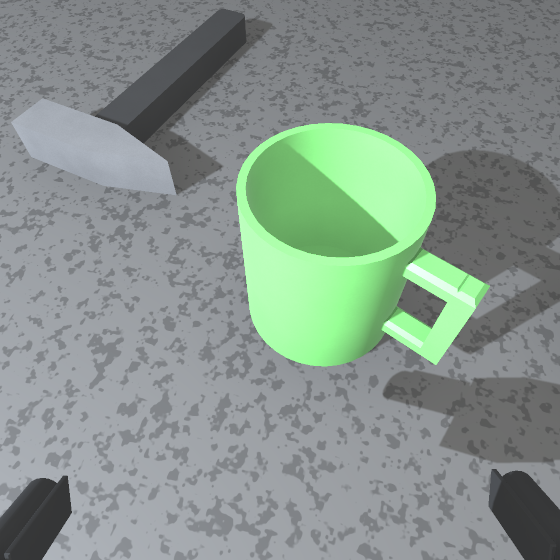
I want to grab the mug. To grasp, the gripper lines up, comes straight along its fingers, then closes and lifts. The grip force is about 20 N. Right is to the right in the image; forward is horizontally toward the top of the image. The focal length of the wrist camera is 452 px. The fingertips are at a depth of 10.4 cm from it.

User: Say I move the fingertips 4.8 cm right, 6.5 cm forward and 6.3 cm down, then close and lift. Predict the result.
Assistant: A finger catches its edge, and pushes it aside.

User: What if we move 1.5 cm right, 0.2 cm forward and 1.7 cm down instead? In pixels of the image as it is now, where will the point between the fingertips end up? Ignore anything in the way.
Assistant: (337, 492)

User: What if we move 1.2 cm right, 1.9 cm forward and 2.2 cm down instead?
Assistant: (322, 431)

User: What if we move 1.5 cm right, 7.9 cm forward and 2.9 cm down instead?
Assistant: (321, 278)

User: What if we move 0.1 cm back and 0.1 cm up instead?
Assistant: (280, 496)

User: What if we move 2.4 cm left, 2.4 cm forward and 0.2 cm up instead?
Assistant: (185, 386)

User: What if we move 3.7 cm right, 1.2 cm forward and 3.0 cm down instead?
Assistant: (403, 464)

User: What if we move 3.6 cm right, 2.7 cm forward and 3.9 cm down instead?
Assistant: (389, 423)

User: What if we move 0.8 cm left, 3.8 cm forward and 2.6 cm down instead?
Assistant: (255, 377)
